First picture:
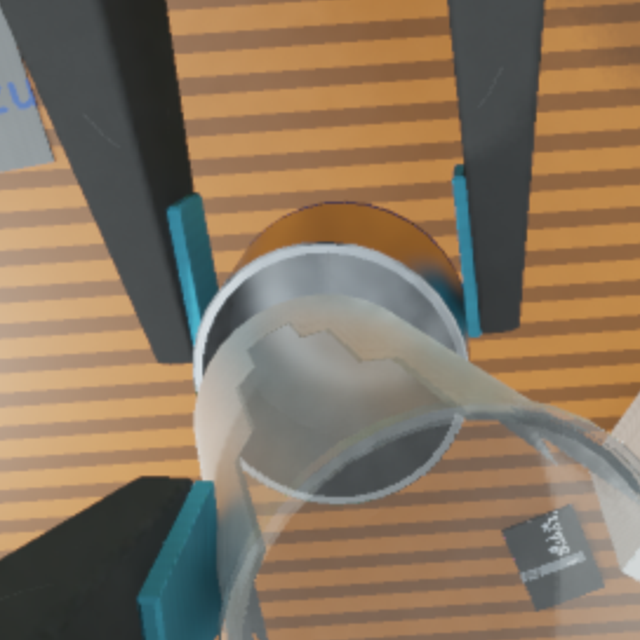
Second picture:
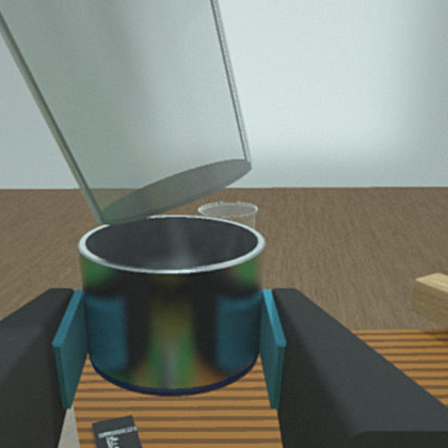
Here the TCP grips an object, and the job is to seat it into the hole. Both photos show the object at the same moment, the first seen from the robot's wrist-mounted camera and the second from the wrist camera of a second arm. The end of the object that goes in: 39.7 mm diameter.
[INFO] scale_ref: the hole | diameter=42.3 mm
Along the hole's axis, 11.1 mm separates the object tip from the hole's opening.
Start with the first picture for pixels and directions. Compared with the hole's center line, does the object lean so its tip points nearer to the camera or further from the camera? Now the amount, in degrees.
further, 7°

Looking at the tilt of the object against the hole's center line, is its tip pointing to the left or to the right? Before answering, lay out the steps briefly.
Tip at (322, 419)
50 mm back along its center line: (414, 557)
If it were straight, that would be at (277, 573)
The difference has a component of 126.9 px to the right
At about 8.34 px/mm, that's 126.9 / 8.34 = 15.2 mm
Its rear end leans asin(15.2 / 50) = 18° that way, so its tip points to the left
Answer: left

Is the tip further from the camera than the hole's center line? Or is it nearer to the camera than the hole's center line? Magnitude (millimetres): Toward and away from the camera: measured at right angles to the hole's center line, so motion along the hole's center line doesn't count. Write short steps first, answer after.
The first picture: tip at (322, 419), hole at (331, 381)
The second picture: tip at (174, 191), hole at (172, 238)
Let g be the gap along the axis, d the offset away from the first picture's camera, and s the offset to the right in the first picture
s ≈ 0.4 mm
In the first picture it looks 6.1 mm out along the axis: 0.35 g + 0.94 d = 6.1
In the second picture it looks 11.2 mm out along the axis: 0.96 g + 0.26 d + 0.13 s = 11.2
Solving: g = 11.0 mm, d = 2.4 mm
Answer: further, 2.4 mm

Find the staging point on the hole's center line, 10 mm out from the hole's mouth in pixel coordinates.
(324, 403)

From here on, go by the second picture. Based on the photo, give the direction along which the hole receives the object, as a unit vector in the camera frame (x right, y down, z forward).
[0.00, 0.90, 0.43]

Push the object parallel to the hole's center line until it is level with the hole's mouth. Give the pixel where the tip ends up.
(174, 236)

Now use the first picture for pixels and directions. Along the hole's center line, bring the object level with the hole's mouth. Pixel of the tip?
(329, 394)
